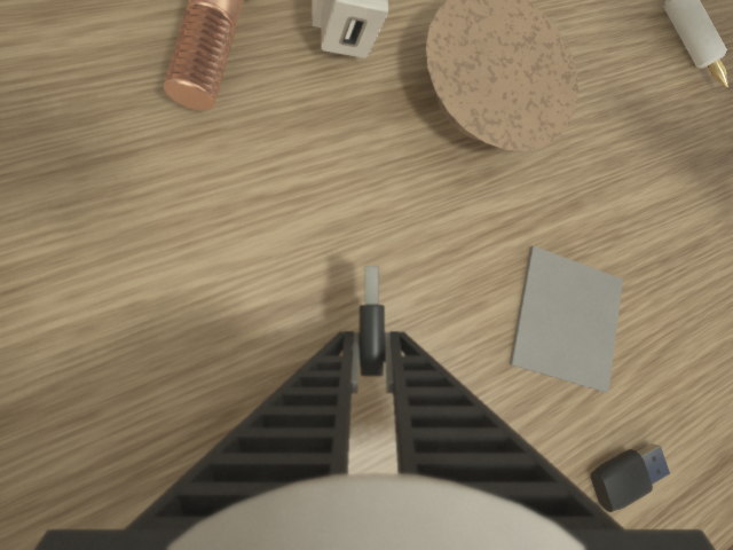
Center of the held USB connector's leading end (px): x=371, y=268
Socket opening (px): x=352, y=32
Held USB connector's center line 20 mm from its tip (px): x=371, y=331
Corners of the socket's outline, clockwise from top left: x=350, y=18, x=364, y=21, x=354, y=45, x=341, y=42
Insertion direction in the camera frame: [-0.01, -0.99, 0.15]
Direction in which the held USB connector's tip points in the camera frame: [0.00, -0.99, 0.11]
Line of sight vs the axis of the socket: 53°
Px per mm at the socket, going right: 2.9
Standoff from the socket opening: 82.3 mm
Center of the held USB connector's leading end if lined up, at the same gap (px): x=354, y=267
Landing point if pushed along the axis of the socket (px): x=368, y=35
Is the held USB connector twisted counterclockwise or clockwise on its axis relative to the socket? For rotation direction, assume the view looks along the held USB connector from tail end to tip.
Counterclockwise
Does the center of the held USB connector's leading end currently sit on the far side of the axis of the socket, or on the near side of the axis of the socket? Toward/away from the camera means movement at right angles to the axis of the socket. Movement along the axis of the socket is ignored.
Far side
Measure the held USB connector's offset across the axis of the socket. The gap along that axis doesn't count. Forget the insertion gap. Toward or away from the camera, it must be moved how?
Toward the camera
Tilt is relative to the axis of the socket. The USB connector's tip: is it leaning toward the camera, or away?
toward
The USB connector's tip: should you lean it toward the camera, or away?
away
